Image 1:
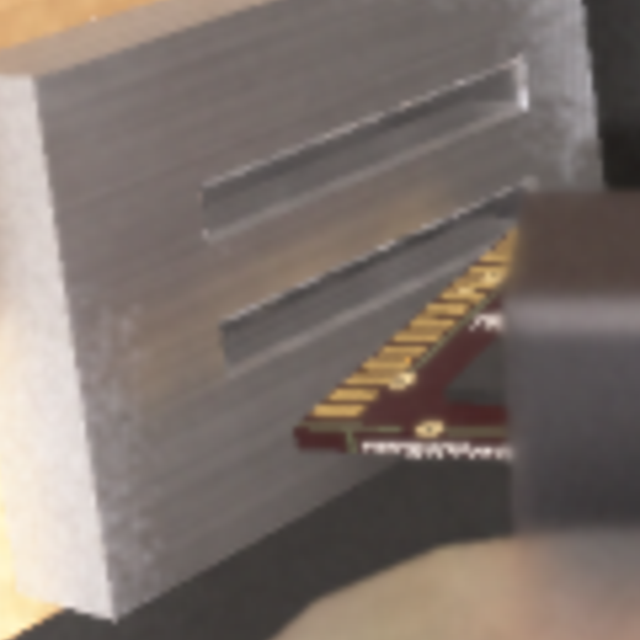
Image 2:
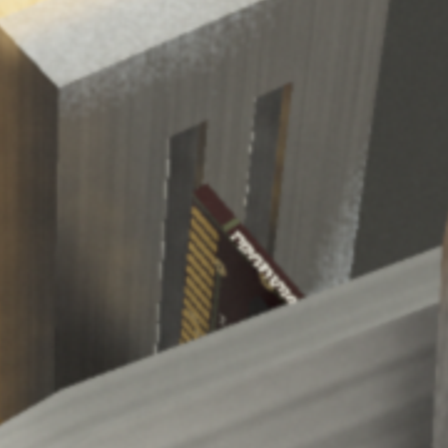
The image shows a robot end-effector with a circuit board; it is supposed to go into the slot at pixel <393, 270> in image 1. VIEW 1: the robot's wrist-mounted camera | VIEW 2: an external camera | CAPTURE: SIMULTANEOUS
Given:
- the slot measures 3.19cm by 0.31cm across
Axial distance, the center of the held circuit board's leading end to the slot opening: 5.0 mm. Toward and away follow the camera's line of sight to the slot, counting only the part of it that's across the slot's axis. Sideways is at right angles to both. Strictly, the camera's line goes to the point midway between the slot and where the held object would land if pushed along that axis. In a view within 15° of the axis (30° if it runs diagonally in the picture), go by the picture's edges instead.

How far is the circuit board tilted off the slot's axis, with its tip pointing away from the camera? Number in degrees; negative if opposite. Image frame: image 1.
-8

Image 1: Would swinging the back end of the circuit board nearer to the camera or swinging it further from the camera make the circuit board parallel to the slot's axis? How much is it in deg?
8° nearer

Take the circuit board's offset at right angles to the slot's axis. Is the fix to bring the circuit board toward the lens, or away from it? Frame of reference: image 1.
Away from the lens, 2.0 mm.

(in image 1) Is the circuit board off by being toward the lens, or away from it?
Toward the lens, 2.0 mm.

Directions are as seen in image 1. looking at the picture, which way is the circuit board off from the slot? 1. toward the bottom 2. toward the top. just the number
1

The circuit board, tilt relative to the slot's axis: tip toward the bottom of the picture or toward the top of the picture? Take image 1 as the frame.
down

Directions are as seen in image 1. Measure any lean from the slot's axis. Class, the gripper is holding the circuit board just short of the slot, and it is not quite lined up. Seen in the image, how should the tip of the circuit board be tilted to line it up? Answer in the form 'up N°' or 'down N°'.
up 7°

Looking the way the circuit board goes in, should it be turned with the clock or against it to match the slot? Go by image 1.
With it

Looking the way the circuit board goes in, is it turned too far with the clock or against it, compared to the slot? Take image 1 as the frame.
Against it

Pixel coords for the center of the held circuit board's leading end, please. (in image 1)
(415, 327)

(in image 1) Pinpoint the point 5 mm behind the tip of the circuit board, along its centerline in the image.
(474, 328)

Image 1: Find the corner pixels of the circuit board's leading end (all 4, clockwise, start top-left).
(289, 428), (518, 221), (523, 240), (295, 450)

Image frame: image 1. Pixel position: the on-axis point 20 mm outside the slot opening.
(604, 301)

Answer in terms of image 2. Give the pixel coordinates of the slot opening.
(179, 256)

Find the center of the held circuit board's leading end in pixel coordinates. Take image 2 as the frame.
(190, 275)

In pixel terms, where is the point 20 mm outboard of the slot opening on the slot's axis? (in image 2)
(308, 392)

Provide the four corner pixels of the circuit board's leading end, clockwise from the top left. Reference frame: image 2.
(191, 190), (206, 181), (190, 350), (176, 358)

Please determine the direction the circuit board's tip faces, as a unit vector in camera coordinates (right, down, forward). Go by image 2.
[-0.62, -0.71, 0.33]

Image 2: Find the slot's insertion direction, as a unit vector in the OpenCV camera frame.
[-0.61, -0.63, 0.49]

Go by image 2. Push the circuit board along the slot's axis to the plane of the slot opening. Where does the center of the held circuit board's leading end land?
(159, 241)

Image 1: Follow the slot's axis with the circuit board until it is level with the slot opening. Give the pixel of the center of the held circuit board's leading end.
(365, 319)

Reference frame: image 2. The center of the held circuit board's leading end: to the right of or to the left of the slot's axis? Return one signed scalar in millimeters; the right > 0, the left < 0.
-0.5

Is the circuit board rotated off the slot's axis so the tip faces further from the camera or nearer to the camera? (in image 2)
nearer

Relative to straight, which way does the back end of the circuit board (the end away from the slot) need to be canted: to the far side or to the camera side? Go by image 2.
Camera side
